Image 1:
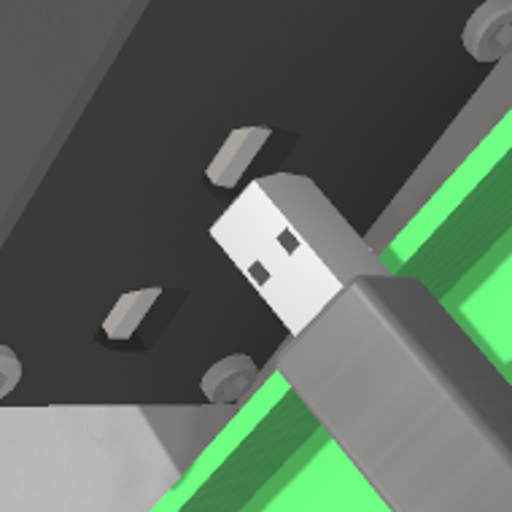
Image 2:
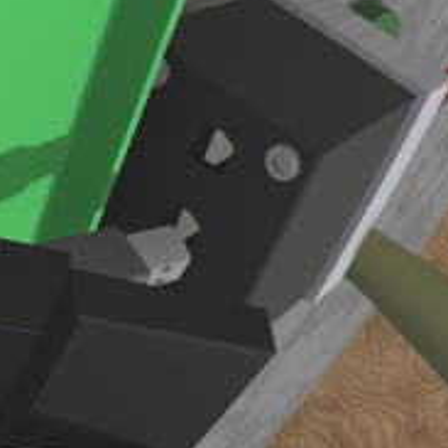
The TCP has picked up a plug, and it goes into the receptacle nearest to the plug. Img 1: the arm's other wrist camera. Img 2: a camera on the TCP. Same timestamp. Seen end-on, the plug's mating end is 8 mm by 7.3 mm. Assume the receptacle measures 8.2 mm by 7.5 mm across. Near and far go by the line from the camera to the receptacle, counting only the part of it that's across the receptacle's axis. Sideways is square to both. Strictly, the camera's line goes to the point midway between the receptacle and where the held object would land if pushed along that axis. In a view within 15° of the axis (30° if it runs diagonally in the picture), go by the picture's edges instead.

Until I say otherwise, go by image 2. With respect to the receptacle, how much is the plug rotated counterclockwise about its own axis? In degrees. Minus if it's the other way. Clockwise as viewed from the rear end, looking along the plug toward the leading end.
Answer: -6

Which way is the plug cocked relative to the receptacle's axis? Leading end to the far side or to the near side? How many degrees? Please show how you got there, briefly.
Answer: Leading end at [174, 253]
10 mm back along its center line: [133, 264]
If it were straight, that would be at [140, 274]
The difference has a component of 1.6 px to the far side
At about 3.86 px/mm, that's 1.6 / 3.86 = 0.4 mm
Its rear end leans asin(0.4 / 10) = 2° that way, so its leading end points to the near side
So: 2° to the near side

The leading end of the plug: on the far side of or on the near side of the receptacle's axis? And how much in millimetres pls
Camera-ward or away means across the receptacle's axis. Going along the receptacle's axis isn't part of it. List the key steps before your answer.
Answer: Image 2: leading end at [174, 253], receptacle at [179, 226]
Image 1: leading end at [253, 207], receptacle at [247, 163]
Let g be the gap along the axis, d the offset away from image 2's camera, and s the offset downward in image 2
s ≈ 3.7 mm
In image 2 it looks 3.3 mm out along the axis: 0.69 g + 0.72 d - 0.01 s = 3.3
In image 1 it looks -1.7 mm across the axis (right is positive): 1.0 d = -1.7
Solving: g = 6.6 mm, d = -1.7 mm
So: 1.7 mm to the near side

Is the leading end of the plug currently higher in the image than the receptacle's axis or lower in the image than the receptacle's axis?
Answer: Lower

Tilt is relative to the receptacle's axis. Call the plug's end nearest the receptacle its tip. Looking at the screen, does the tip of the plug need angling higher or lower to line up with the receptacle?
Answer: Higher
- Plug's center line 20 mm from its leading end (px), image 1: [409, 393]
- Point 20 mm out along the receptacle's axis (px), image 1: [373, 328]
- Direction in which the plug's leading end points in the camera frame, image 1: [-0.63, -0.75, 0.22]
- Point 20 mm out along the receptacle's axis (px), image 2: [111, 266]
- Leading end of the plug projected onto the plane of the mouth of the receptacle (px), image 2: [195, 240]
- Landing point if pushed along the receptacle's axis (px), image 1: [213, 154]
